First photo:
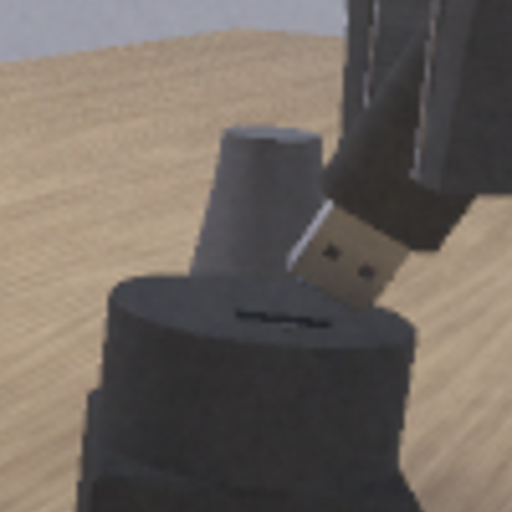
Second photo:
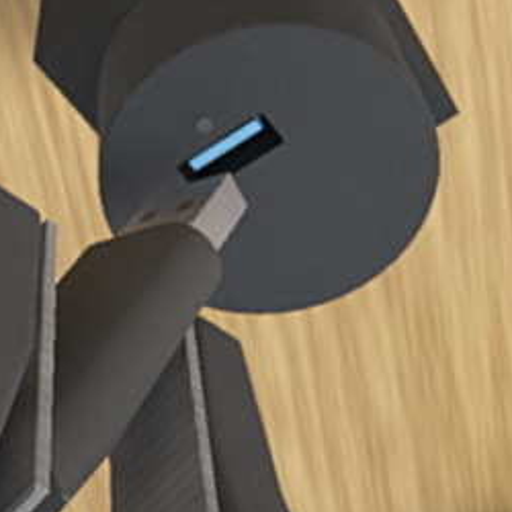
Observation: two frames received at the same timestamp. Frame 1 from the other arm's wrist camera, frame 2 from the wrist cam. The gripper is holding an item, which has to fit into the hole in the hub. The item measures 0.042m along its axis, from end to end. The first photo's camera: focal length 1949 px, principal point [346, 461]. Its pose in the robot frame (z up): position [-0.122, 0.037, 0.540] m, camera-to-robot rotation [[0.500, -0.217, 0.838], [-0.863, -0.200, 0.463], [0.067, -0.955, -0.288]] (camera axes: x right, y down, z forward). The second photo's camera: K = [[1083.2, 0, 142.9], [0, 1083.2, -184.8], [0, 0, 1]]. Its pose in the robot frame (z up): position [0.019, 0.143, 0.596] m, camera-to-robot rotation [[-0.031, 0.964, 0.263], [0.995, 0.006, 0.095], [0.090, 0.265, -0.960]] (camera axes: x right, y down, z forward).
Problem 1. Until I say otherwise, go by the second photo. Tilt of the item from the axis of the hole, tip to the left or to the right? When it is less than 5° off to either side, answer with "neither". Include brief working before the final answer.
Tip at [197, 200]
30 mm back along its center line: [63, 382]
If it were straight, that would be at [223, 418]
The difference has a component of 156.7 px to the left
At about 11.05 px/mm, that's 156.7 / 11.05 = 14.2 mm
Its rear end leans asin(14.2 / 30) = 28° that way, so its tip points to the right
Answer: Right
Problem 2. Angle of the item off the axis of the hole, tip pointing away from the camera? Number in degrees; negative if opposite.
6
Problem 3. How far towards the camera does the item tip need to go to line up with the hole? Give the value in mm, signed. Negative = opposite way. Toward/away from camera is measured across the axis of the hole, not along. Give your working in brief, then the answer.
The second photo: tip at [197, 200], hole at [230, 154]
The first photo: tip at [326, 287], hole at [283, 319]
Let g be the gap along the axis, d the offset away from the second photo's camera, and s the offset to the right in the second photo
s ≈ -4.6 mm
In the second photo it looks 4.4 mm out along the axis: 0.59 g + 0.81 d + 0.02 s = 4.4
In the first photo it looks 4.9 mm out along the axis: 0.98 g + 0.2 d + 0.07 s = 4.9
Solving: g = 4.9 mm, d = 2.0 mm
Answer: 2.0
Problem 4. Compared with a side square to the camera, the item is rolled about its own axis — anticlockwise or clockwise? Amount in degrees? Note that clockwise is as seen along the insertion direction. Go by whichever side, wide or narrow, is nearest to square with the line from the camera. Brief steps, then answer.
Across its tip, its midline runs from [188, 183] to [207, 217]
Square to the camera, that would run from [182, 187] to [213, 213]
So it's rolled about 28° clockwise
Answer: 28° clockwise
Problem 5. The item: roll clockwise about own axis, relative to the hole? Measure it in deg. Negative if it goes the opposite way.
3
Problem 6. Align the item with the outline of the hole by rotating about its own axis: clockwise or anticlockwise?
Anticlockwise
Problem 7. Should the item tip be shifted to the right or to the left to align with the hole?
Right
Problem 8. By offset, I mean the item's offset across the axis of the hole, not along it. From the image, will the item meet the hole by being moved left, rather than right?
No
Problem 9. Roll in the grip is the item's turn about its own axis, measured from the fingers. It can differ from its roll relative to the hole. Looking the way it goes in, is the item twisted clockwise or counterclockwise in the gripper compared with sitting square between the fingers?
It's twisted clockwise in the gripper.
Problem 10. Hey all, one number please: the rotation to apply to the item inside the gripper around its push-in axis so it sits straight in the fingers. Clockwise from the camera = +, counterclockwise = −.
-14°
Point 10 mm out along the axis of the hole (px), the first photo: [293, 244]
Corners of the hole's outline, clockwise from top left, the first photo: [234, 310], [328, 320], [333, 329], [237, 318]
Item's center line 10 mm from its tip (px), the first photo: [367, 228]
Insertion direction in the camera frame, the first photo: [-0.14, 0.95, 0.28]
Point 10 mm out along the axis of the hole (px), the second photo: [239, 209]
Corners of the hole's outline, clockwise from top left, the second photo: [174, 167], [262, 111], [286, 141], [199, 196]
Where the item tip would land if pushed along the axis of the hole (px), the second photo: [194, 173]
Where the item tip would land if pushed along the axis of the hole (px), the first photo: [321, 324]
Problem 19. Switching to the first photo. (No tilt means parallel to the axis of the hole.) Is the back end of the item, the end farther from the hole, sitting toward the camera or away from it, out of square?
Toward the camera
